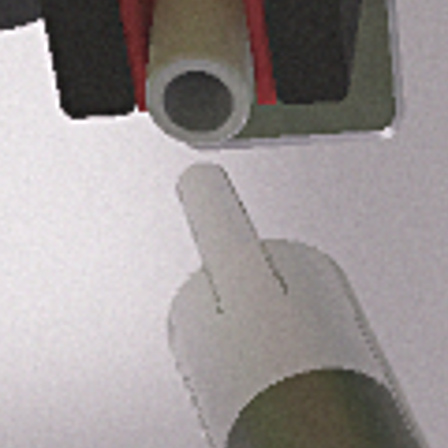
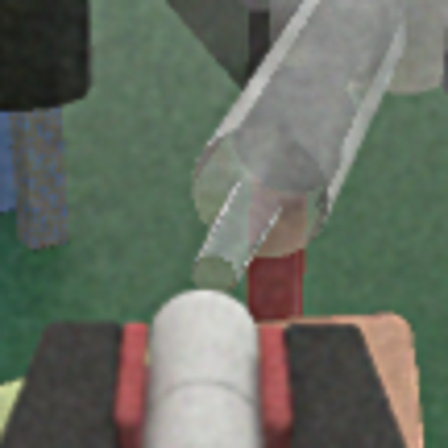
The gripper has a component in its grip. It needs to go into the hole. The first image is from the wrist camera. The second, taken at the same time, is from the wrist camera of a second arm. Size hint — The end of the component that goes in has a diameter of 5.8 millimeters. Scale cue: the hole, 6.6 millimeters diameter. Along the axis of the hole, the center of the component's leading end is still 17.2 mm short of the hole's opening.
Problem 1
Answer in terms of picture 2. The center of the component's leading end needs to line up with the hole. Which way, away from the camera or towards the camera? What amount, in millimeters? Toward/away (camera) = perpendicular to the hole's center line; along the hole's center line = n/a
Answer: towards, 1.1 mm
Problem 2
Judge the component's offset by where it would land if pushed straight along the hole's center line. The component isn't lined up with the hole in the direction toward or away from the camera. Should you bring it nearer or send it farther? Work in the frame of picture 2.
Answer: Nearer
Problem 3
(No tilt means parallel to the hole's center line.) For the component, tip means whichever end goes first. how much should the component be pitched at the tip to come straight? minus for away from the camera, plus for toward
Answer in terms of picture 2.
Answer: +4.6°
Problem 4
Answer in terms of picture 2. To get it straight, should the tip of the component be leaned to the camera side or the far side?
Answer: Lean it 4.6° to the camera side.
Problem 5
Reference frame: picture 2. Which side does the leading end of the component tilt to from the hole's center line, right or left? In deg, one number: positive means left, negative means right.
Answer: 14.6
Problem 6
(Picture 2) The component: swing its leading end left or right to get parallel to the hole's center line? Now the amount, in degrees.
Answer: right, 14.6°
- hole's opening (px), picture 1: (198,102)
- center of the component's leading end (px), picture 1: (202,184)
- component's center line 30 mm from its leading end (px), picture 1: (291,388)
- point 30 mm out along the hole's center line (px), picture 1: (187,273)
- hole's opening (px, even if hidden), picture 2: (203,337)
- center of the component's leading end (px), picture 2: (214,275)
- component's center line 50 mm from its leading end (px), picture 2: (312,100)
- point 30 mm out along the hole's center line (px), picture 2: (204,220)
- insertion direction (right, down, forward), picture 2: [0.03, 0.46, -0.89]
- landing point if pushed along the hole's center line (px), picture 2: (214,348)
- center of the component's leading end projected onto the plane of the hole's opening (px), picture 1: (207,91)
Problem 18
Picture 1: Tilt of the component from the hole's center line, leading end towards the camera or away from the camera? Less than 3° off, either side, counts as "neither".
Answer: neither
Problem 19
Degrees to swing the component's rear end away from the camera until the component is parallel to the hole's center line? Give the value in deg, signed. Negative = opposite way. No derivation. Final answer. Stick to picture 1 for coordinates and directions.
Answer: -1.8
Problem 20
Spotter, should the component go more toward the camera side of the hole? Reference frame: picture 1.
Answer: No
